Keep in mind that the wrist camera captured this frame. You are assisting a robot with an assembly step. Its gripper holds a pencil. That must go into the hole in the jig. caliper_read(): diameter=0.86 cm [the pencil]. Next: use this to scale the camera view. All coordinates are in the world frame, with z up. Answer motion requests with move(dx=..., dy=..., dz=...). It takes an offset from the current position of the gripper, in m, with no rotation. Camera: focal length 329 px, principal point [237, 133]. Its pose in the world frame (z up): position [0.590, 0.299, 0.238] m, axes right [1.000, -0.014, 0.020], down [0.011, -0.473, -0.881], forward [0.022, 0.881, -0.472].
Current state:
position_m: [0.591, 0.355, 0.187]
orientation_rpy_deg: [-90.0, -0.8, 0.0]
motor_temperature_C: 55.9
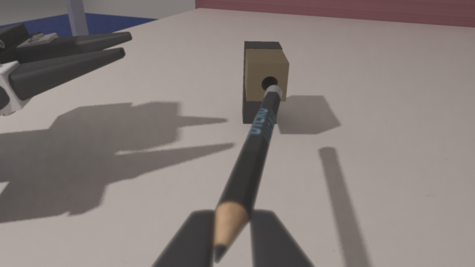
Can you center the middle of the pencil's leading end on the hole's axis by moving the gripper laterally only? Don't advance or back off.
move(dx=0.001, dy=0.000, dz=-0.005)
